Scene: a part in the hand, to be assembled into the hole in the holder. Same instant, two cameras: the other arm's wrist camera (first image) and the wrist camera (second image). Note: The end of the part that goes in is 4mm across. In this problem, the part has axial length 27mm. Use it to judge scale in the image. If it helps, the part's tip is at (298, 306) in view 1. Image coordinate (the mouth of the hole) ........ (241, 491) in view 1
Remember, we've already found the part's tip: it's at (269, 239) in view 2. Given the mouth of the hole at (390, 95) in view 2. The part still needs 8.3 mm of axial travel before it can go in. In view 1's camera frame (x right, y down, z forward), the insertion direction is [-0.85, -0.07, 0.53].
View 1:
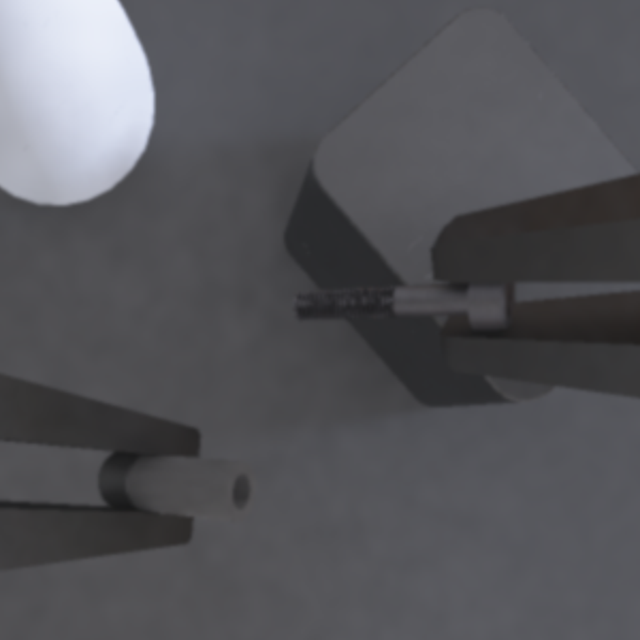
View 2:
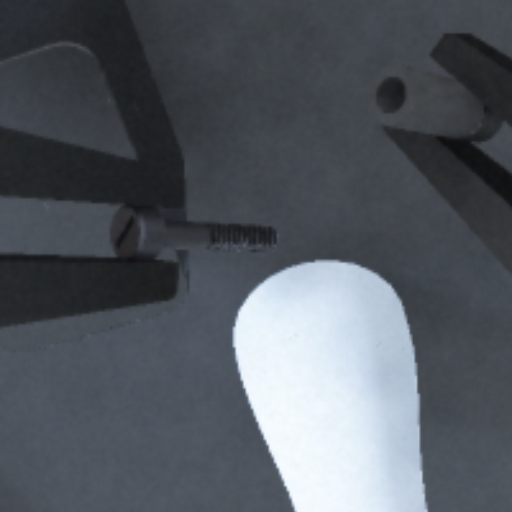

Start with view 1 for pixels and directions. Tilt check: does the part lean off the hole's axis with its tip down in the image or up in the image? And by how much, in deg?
0°
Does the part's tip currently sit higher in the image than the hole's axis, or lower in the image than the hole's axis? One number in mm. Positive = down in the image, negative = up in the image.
-27
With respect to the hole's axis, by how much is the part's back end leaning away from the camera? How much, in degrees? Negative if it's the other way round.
0
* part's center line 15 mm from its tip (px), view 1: (407, 301)
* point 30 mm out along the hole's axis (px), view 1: (450, 512)
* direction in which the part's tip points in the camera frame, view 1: [-0.84, -0.07, 0.53]
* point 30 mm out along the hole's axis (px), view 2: (242, 62)
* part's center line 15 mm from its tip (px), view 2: (195, 235)
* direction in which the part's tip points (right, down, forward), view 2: [0.76, 0.06, 0.65]
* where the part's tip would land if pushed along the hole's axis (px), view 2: (306, 241)
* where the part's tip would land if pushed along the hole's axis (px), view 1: (245, 308)
